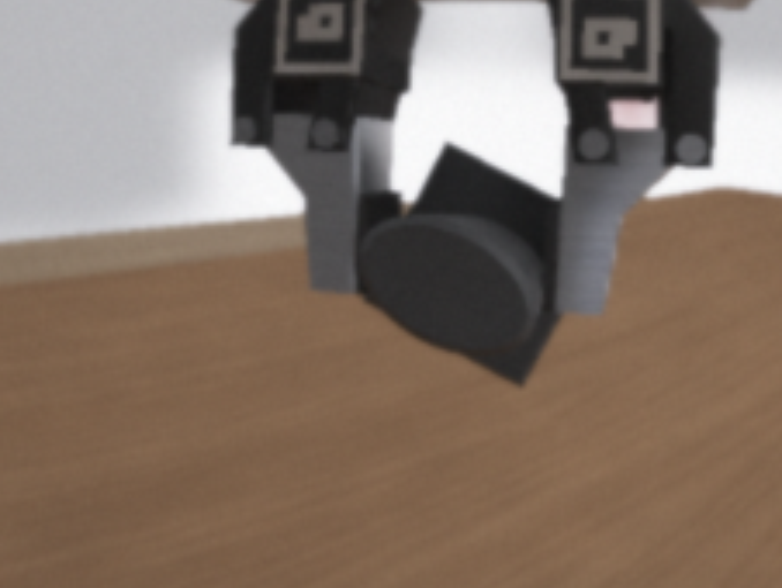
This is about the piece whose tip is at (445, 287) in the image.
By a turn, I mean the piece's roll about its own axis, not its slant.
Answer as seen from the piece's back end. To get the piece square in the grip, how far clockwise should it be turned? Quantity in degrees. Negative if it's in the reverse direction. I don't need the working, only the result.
24
